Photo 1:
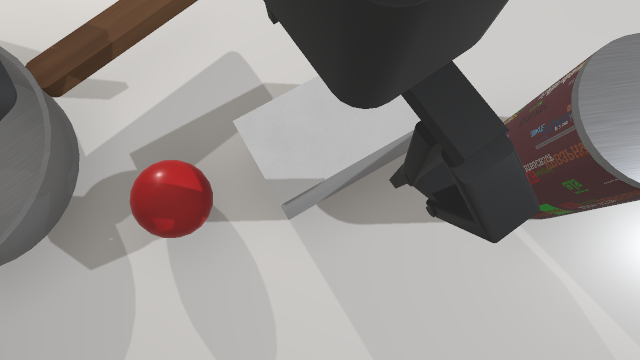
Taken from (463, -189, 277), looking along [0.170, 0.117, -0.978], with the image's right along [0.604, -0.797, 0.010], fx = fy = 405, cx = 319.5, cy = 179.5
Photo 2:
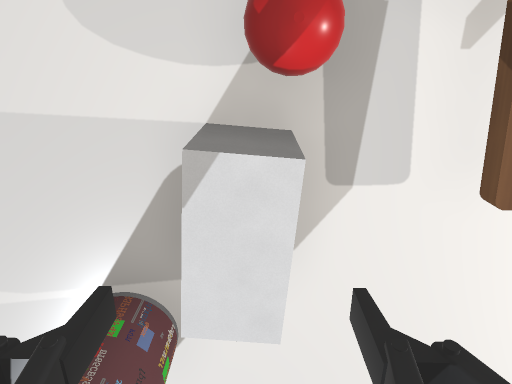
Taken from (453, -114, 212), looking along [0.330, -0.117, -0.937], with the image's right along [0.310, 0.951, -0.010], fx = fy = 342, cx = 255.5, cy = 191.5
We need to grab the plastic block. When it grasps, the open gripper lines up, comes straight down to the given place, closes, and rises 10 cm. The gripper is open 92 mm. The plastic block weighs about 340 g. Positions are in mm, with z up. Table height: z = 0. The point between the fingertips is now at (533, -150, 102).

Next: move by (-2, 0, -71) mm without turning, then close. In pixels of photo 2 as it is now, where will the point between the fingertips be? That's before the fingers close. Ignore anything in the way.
(239, 220)

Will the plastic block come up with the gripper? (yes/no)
yes
